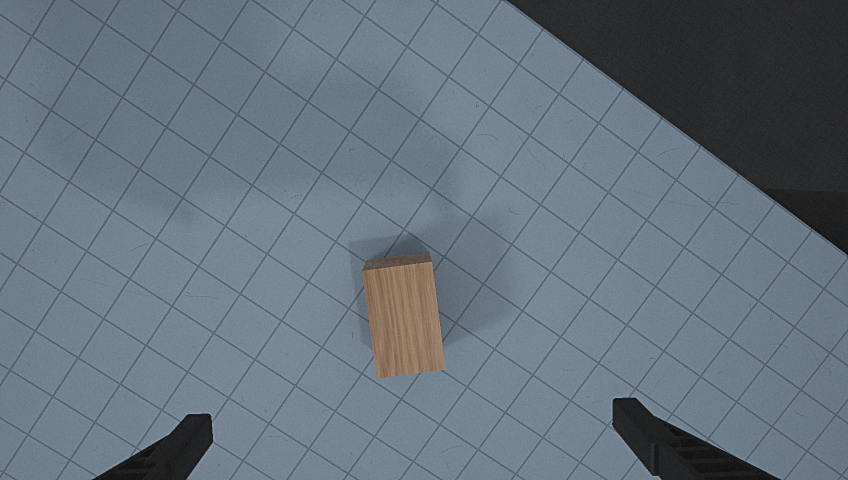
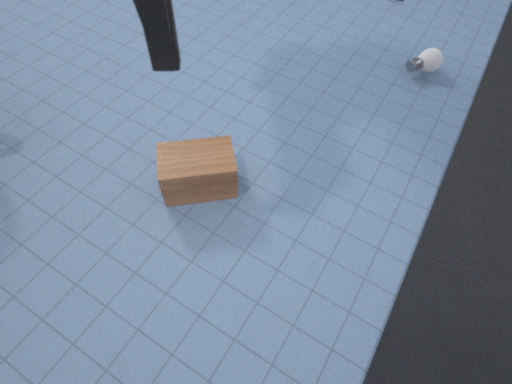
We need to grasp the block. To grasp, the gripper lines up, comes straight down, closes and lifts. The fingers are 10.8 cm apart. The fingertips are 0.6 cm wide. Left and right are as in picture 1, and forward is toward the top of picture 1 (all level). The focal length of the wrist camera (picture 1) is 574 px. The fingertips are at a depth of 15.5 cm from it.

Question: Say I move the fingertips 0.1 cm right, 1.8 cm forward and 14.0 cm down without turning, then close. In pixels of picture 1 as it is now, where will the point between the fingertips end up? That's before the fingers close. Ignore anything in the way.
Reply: (412, 269)

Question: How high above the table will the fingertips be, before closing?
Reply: 0.9 cm

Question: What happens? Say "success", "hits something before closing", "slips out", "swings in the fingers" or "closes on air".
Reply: success
